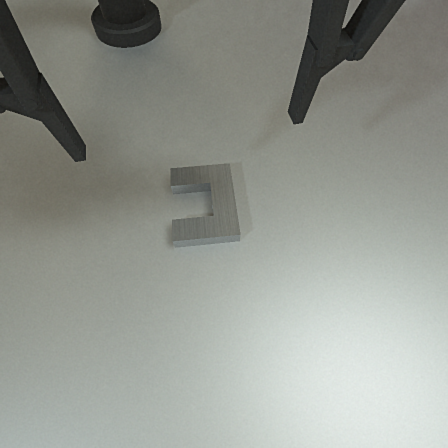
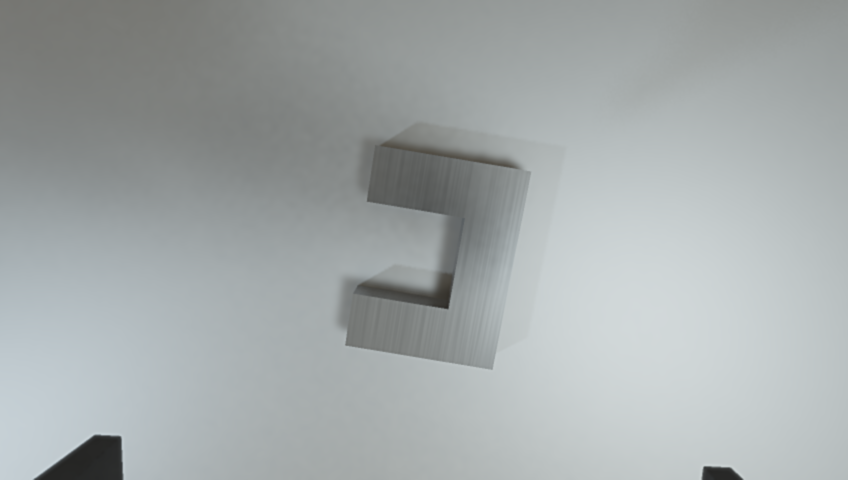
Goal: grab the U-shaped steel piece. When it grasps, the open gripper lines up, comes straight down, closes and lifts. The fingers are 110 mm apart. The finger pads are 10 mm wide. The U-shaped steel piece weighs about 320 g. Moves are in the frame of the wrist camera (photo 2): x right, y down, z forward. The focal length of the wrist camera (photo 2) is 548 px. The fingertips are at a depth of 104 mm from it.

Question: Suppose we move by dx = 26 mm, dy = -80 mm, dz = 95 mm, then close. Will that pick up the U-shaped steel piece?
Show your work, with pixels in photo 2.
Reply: Open fingertips: (336, 135) and (638, 149)
Their height above the table: 8 mm
Way in: clear.
The fingers overlap it by 5 mm from their tips.
They meet a corner or a slope.
That's too steep for friction to hold.
Answer: No
